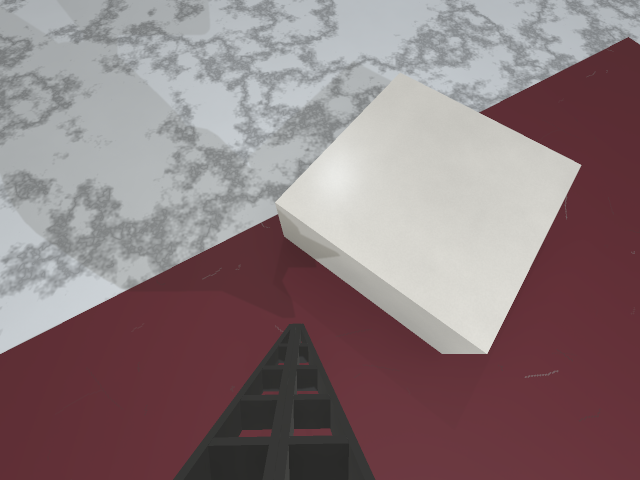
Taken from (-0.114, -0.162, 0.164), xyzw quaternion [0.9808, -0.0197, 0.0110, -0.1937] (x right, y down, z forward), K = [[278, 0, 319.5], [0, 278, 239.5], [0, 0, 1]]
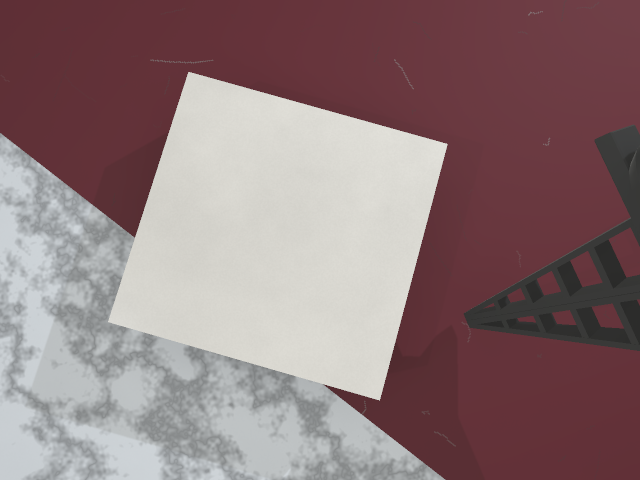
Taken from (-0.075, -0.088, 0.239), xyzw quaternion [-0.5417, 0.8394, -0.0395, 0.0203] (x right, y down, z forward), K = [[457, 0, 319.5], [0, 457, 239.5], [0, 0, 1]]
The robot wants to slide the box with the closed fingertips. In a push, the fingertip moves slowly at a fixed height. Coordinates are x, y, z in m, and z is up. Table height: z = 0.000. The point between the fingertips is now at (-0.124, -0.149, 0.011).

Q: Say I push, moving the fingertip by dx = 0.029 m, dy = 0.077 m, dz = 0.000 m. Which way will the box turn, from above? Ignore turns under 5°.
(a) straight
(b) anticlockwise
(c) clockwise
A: c
